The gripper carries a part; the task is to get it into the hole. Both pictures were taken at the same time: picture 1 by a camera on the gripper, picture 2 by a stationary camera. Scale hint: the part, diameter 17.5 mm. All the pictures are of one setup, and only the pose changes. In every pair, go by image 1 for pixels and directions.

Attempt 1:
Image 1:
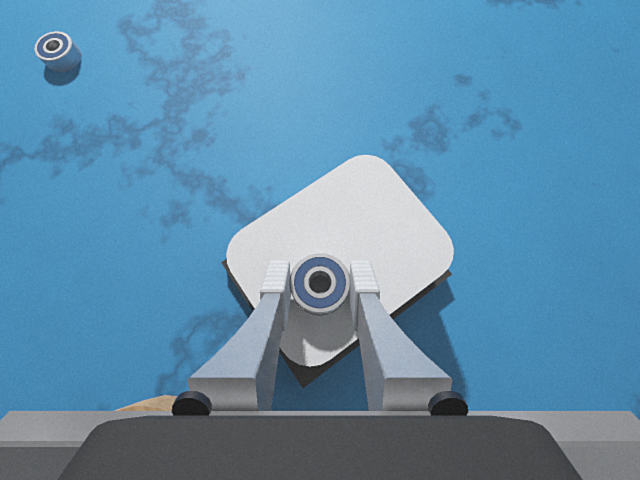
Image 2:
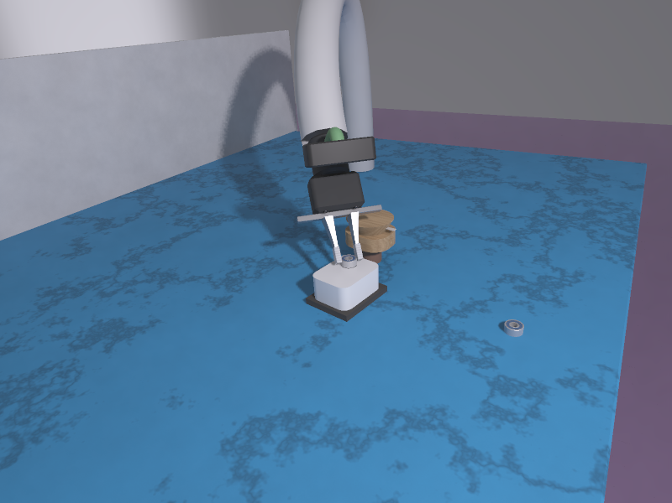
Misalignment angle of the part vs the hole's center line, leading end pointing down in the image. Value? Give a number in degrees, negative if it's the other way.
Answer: 0

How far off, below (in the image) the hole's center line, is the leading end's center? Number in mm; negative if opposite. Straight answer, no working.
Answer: 0

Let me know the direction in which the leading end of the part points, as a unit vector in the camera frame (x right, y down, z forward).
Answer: [0.00, 0.27, 0.96]

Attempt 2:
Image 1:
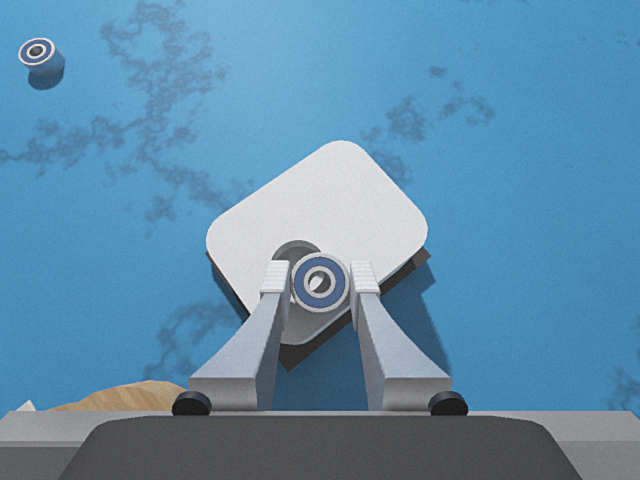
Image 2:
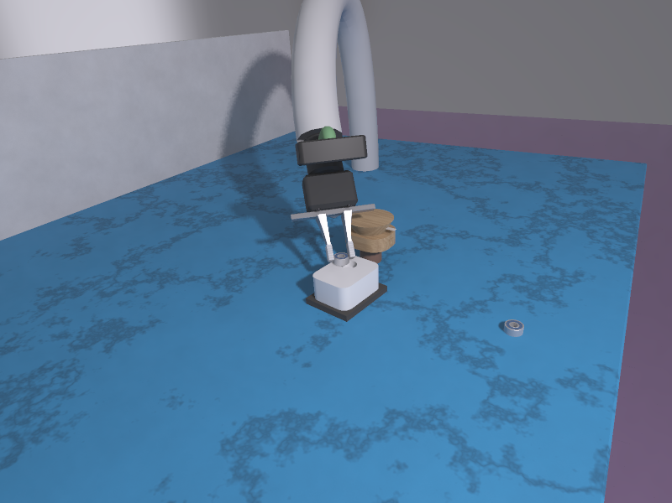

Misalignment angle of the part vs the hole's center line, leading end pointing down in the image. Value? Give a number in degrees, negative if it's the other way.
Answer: -1

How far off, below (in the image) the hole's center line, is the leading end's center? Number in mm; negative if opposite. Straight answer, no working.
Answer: 6

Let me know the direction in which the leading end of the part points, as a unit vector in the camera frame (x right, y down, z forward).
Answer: [0.04, 0.28, 0.96]

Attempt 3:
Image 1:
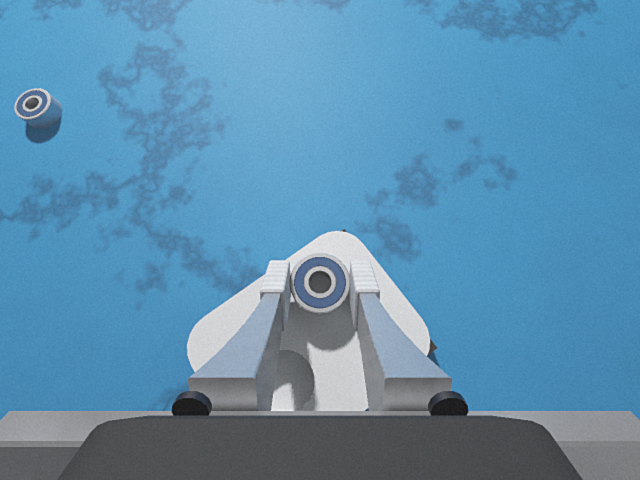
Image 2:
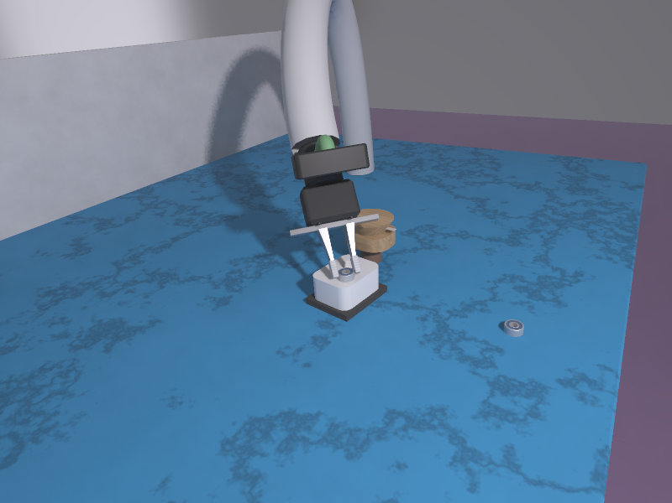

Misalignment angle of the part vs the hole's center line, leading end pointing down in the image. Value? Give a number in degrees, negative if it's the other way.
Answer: 0

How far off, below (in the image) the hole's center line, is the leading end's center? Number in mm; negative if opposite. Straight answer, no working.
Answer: -28

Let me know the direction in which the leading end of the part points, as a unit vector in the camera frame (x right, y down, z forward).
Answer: [0.00, 0.27, 0.96]

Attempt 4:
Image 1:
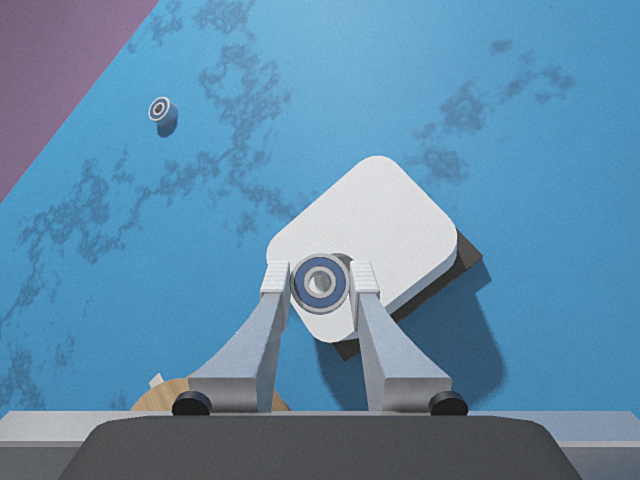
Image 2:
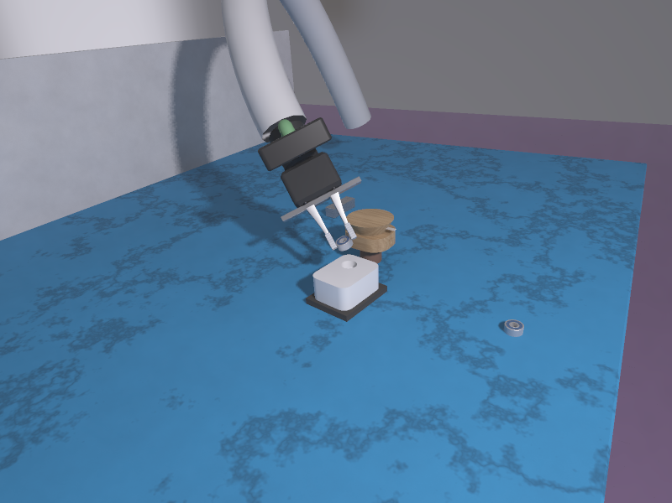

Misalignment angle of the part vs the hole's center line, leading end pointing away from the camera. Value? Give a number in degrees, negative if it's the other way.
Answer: 19

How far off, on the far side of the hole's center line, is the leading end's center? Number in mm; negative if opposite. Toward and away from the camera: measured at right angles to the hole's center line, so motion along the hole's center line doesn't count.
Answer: -3

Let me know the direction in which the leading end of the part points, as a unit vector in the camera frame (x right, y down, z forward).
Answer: [0.00, 0.27, 0.96]
